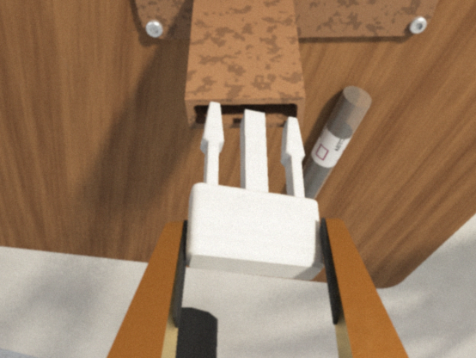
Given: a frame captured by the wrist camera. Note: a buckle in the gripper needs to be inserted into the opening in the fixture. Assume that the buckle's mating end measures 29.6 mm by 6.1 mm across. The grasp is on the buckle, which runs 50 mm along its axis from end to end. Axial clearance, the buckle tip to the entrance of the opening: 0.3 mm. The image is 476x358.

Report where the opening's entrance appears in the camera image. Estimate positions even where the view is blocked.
(245,113)

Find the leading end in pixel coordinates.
(252,117)

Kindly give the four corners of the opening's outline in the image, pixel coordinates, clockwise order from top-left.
(192,105), (298,103), (296,122), (195,124)

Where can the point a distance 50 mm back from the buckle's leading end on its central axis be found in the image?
(255,266)

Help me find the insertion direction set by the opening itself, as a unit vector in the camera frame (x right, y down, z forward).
[-0.04, -0.82, 0.57]

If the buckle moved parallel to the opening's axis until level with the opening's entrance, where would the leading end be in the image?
(252,116)

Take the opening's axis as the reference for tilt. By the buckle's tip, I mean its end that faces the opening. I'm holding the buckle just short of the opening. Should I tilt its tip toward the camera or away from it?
Away from the camera.

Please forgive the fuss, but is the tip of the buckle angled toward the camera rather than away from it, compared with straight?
Yes

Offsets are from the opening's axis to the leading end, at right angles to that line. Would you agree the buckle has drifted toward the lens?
No

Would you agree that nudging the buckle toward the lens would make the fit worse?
No

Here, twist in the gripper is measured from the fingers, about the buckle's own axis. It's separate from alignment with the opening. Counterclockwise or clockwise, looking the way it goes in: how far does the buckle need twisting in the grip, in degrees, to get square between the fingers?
counterclockwise, 15.6 degrees

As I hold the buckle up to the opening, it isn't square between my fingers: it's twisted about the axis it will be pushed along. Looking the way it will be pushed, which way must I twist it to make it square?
Counterclockwise

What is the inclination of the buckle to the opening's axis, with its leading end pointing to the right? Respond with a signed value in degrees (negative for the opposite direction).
0.3

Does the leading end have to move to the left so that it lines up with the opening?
Yes

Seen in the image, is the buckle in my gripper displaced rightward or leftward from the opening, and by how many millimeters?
Rightward, 1.9 mm

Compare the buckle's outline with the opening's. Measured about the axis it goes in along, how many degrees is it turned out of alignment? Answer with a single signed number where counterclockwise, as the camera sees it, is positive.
-15.4 degrees

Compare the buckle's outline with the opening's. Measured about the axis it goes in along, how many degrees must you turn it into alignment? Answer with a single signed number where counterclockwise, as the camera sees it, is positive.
+15.4 degrees
